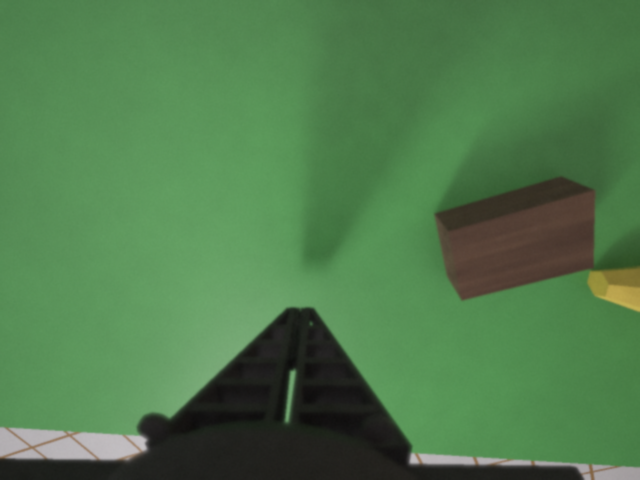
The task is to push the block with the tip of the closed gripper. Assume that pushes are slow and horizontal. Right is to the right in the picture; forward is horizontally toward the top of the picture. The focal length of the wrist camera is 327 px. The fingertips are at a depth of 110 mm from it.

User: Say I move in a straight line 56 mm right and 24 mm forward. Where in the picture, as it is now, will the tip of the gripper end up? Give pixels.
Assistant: (485, 251)

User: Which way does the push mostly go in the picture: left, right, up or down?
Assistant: right

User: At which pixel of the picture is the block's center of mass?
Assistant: (510, 239)

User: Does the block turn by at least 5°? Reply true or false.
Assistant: false

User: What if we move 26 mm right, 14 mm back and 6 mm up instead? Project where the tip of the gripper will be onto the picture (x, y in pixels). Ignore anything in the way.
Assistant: (376, 356)

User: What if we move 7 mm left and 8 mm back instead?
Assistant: (279, 329)
